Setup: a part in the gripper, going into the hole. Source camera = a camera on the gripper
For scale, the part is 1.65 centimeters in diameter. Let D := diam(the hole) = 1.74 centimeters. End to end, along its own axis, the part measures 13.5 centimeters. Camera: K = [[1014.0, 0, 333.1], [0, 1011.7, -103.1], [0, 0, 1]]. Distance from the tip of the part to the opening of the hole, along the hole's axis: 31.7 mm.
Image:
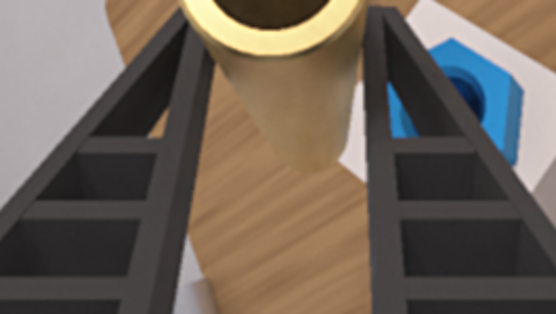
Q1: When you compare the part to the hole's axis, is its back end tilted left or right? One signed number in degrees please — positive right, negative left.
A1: 24.3

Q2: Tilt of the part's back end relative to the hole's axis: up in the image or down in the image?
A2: down

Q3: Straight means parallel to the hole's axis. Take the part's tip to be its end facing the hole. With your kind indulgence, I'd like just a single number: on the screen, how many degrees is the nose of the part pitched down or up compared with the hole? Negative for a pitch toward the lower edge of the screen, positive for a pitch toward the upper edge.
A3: +14.0°

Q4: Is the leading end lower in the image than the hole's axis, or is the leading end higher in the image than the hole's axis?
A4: lower

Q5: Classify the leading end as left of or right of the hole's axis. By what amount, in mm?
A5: left, 19 mm

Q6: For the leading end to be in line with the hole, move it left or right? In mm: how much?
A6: right, 19 mm

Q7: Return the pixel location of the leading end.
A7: [309, 132]

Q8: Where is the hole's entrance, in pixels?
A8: [442, 108]

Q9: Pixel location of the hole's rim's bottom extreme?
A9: [444, 144]

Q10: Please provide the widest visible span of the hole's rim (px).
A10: 75 px

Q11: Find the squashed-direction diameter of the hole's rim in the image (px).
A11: 67 px

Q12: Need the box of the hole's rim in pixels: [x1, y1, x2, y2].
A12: [407, 73, 478, 144]

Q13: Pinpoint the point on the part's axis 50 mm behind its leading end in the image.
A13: [302, 99]

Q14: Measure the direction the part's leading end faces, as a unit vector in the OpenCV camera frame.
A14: [0.00, 0.32, 0.95]

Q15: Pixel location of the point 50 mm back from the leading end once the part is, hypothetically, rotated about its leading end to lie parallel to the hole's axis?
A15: [179, 39]

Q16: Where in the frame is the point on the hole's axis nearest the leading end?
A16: [390, 57]

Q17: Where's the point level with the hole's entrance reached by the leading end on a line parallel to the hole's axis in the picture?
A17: [369, 175]

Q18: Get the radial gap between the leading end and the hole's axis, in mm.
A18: 23 mm
